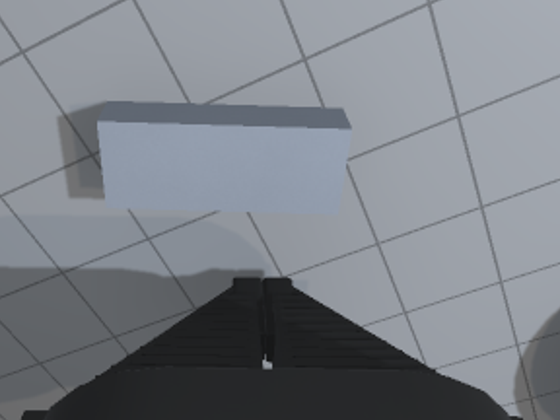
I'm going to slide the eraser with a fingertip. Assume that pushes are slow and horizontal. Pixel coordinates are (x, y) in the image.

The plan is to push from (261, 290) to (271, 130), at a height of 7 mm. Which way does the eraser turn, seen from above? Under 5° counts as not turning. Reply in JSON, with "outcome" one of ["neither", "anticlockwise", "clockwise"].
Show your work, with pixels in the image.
In the image, it goes mostly up.
The center of mass is at (224, 158).
The push's line passes right of the center of mass.
Pushing up, right of the center of mass, turns it counterclockwise.
Answer: {"outcome": "anticlockwise"}
